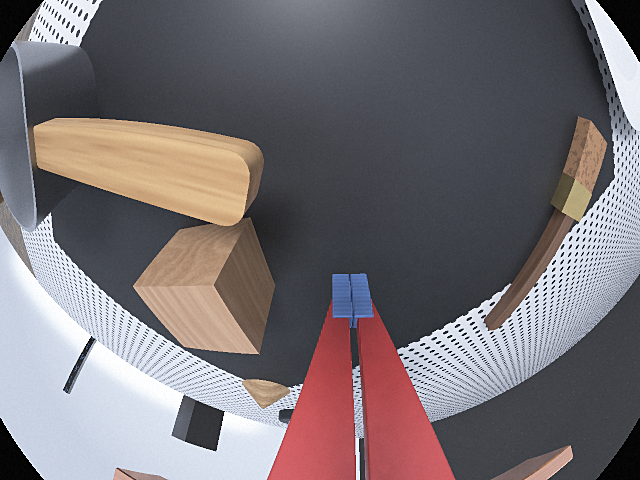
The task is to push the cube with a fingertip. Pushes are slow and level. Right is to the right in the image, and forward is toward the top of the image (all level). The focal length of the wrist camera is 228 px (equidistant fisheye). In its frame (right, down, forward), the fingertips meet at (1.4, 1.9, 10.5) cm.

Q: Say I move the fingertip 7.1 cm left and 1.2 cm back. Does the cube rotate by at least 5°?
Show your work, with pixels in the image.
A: The push goes from (348, 280) to (214, 290).
In the image, it goes mostly left.
The center of mass is at (211, 287).
The push's line passes through the center of mass.
Pushing left, through the center of mass, slides it with almost no turn.
Answer: No

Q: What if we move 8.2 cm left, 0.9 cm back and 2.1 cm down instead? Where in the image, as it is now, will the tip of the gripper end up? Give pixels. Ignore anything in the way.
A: (209, 261)

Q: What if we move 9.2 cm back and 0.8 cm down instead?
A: (337, 355)

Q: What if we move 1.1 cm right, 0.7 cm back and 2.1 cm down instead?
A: (364, 261)

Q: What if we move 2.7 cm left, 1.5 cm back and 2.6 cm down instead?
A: (299, 267)
